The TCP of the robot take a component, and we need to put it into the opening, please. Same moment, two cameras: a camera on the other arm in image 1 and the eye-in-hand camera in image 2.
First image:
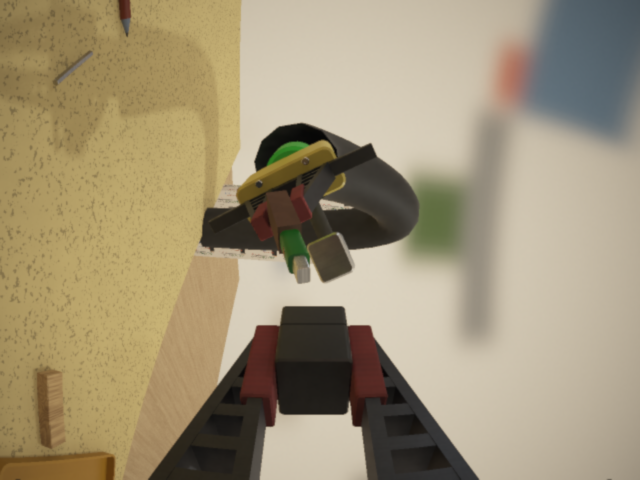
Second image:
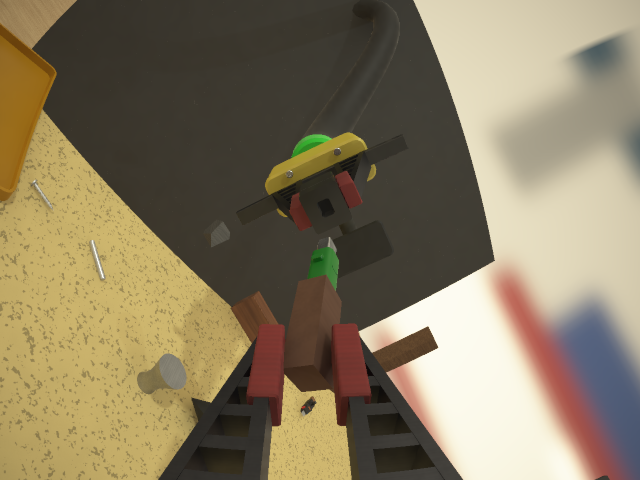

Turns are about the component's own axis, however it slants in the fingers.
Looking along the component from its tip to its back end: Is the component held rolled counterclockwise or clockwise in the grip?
clockwise
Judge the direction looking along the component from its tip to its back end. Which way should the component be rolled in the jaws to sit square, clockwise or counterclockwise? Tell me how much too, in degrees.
counterclockwise, 25.0°
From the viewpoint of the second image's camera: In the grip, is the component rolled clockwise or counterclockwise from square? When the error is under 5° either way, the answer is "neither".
counterclockwise
